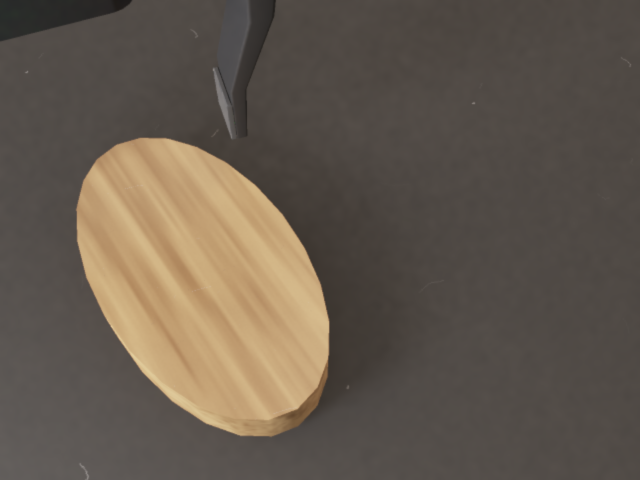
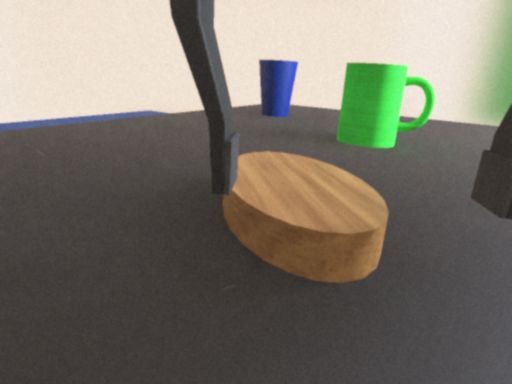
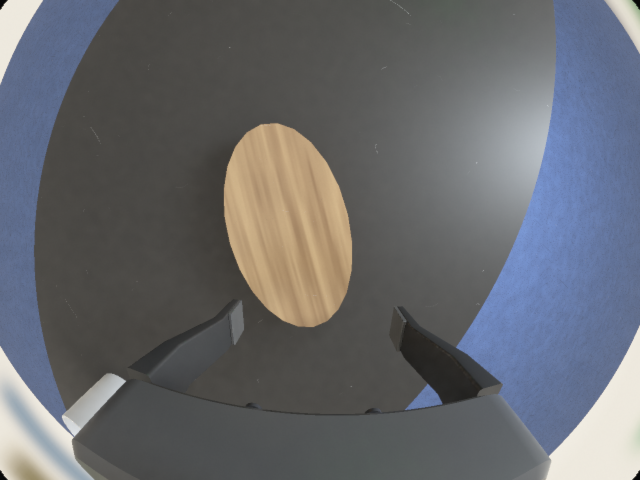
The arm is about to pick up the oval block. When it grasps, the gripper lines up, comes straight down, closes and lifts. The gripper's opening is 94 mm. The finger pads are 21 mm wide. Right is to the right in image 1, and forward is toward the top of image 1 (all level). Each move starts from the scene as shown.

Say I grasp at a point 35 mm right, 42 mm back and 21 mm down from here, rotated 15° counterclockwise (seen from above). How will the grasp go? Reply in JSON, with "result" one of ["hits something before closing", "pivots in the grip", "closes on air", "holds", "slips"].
{"result": "holds"}

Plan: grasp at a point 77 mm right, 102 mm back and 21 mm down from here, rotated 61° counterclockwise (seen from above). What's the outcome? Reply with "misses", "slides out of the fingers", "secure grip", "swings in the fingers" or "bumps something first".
bumps something first

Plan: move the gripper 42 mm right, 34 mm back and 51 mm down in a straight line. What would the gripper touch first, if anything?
The table
